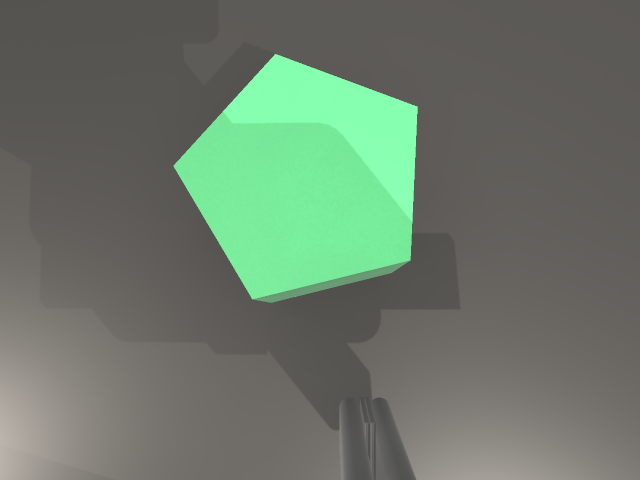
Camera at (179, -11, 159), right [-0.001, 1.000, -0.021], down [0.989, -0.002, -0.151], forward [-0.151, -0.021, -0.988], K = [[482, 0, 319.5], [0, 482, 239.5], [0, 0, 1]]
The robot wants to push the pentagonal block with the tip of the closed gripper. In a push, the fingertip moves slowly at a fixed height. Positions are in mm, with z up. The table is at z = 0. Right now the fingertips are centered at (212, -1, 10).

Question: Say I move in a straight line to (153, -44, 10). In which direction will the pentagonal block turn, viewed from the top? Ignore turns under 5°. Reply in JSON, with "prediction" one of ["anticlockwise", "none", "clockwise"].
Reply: {"prediction": "clockwise"}

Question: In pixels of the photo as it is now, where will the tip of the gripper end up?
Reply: (224, 232)

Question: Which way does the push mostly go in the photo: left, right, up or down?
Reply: up

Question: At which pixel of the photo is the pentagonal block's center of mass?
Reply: (308, 193)
